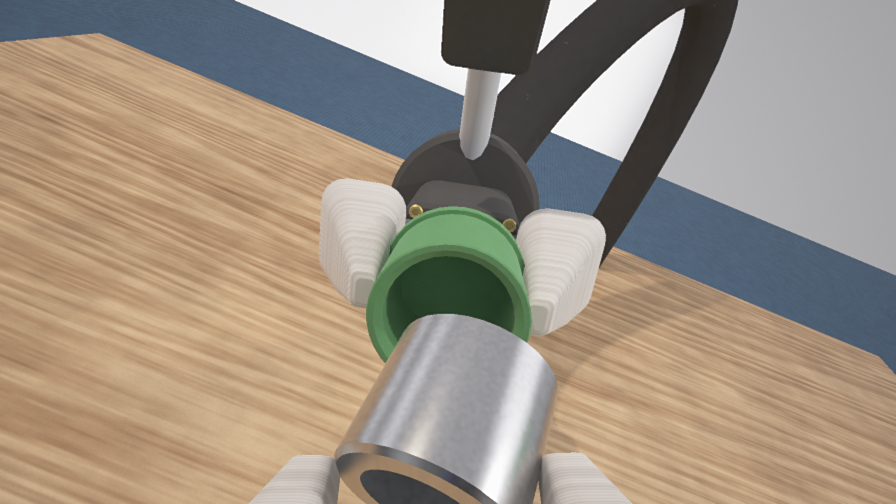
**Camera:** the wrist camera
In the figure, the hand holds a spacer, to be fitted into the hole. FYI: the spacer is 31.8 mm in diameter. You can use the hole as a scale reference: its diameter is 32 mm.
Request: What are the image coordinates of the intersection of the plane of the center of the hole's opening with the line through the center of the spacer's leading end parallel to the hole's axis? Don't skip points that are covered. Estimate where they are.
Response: [475, 323]
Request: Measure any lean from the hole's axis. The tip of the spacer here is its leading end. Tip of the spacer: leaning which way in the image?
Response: Right
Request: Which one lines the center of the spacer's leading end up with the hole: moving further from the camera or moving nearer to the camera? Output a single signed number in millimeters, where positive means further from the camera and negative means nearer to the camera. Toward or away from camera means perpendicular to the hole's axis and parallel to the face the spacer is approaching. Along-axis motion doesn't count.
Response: +0.4
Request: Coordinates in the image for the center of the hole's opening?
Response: [447, 322]
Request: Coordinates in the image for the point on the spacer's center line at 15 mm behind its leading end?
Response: [447, 442]
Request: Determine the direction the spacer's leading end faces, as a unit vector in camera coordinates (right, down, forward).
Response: [0.37, -0.63, 0.68]
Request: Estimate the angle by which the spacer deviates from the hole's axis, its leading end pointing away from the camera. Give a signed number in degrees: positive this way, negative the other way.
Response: -24
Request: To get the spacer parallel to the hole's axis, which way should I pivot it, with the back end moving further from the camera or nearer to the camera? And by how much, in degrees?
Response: 24° nearer
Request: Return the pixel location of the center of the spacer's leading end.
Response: [475, 372]
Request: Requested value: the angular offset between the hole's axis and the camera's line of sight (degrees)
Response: 27
